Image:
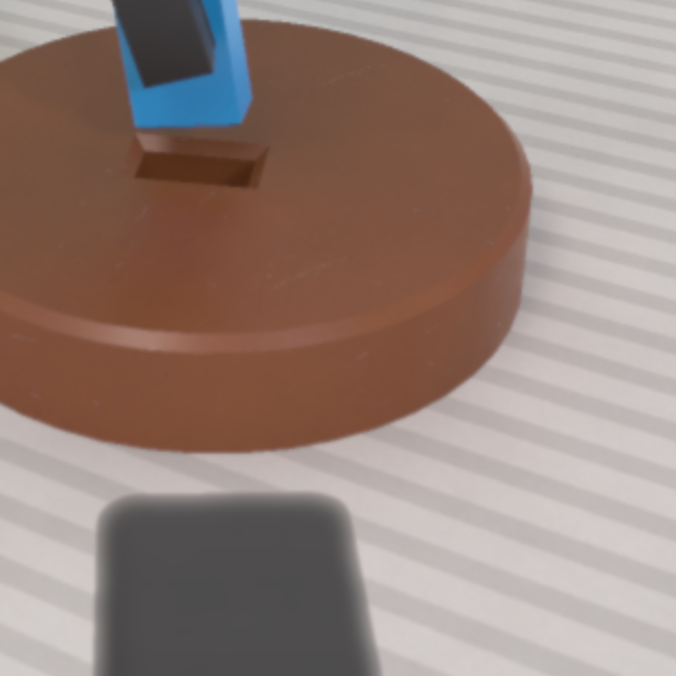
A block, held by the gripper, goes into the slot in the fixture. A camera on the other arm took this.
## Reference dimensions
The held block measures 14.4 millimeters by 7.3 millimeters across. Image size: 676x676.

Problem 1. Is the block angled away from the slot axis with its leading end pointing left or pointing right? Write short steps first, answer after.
Leading end at [194, 117]
10 mm back along its center line: [183, 49]
If it were straight, that would be at [194, 50]
The difference has a component of 11.0 px left
At about 7.66 px/mm, that's 11.0 / 7.66 = 1.4 mm
Its back end leans asin(1.4 / 10) = 8° that way, so its leading end points right
=> right
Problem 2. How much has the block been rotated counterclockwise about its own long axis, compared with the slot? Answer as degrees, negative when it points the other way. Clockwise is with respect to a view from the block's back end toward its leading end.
-3
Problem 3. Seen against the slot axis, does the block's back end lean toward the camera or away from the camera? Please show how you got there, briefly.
Leading end at [194, 117]
10 mm back along its center line: [183, 49]
If it were straight, that would be at [194, 50]
The difference has a component of 2.0 px away from the camera
At about 3.48 px/mm, that's 2.0 / 3.48 = 0.6 mm
Its back end leans asin(0.6 / 10) = 3° that way, so its leading end points toward the camera
=> away
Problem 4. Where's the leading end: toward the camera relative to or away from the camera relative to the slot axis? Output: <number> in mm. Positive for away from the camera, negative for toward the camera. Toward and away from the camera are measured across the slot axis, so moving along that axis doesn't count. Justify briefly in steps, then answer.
Leading end at [194, 117], slot at [194, 160]
Gap along the axis ≈ 6.5 mm
Pushed straight in, it lands at [195, 158]
Its miss has a component of 1.7 px away from the camera
Scale that way ≈ 3.79 px/mm
Offset = 1.7 / 3.79 = 0.4 mm
=> 0.4
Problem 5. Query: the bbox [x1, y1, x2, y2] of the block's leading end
[142, 105, 246, 128]
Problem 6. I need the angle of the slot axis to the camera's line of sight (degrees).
59°
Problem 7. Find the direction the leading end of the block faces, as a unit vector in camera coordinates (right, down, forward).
[0.18, 0.89, 0.41]
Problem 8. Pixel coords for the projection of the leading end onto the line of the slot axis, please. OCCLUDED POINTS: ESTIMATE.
[194, 118]
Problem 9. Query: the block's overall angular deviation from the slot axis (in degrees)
9°
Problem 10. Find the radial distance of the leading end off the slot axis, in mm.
0.5 mm
